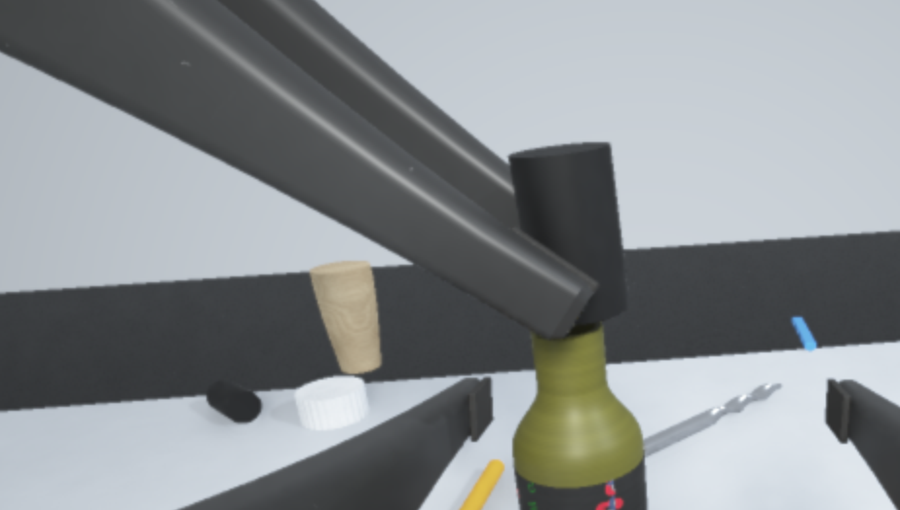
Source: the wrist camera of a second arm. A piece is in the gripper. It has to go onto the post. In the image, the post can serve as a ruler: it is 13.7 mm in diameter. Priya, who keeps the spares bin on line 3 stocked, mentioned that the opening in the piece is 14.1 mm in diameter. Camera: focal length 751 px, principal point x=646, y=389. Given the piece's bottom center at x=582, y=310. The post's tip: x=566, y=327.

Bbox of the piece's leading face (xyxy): [535, 296, 629, 326]
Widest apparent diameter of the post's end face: 72 px
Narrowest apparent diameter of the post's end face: 22 px
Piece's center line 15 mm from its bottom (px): x=571, y=230
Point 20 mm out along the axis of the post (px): x=556, y=220
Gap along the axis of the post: 3 mm
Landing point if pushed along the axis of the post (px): x=584, y=328

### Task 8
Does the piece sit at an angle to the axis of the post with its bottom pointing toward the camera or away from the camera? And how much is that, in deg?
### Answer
0.8° away

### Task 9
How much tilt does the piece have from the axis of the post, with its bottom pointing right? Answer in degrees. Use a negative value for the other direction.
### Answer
3.1

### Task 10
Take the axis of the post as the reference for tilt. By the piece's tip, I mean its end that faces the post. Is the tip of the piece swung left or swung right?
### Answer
It's swung right.
